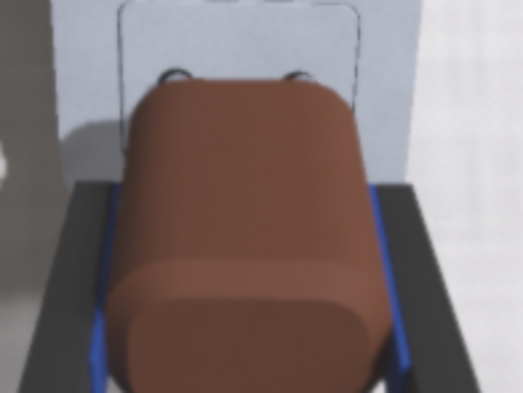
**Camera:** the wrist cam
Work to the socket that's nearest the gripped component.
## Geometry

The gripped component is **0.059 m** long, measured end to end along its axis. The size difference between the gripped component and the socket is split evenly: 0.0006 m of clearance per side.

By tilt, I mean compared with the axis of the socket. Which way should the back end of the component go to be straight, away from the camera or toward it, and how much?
Toward the camera, 2 degrees.

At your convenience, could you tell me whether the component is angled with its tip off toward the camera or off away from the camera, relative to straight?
Toward

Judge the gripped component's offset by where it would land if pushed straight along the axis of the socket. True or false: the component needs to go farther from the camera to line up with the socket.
True

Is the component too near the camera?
Yes

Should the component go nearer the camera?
No

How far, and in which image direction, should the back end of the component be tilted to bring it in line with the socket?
2° to the left

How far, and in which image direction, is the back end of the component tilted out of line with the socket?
2° to the right

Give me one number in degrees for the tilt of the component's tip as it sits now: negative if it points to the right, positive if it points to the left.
+2°
